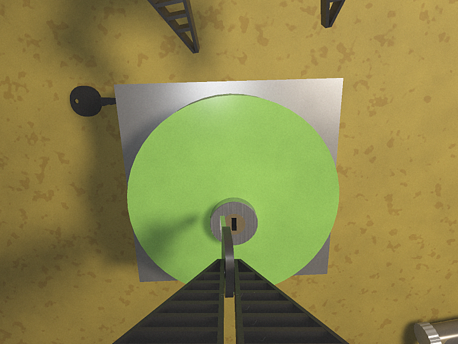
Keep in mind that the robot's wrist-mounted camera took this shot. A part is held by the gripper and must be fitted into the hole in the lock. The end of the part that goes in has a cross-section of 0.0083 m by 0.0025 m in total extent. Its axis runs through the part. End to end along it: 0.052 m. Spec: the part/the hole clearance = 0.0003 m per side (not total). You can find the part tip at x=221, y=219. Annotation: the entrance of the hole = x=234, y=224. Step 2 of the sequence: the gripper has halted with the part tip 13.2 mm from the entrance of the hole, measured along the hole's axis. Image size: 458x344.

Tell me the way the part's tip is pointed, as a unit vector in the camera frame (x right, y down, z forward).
[-0.08, -0.34, 0.94]
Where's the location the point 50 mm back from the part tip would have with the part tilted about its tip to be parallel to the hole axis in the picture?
x=223, y=272
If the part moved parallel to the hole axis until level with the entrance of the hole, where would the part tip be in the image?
x=221, y=210
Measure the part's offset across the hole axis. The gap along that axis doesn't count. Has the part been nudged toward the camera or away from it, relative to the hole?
Toward it
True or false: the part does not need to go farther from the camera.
False
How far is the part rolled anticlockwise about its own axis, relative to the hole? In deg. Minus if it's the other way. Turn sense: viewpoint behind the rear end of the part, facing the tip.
-2
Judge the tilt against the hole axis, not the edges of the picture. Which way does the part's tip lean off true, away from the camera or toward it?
Toward
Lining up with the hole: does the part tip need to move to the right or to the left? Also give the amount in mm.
right, 7 mm
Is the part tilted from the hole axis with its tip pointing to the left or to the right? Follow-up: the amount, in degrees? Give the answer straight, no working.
left, 2°
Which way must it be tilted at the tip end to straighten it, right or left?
right
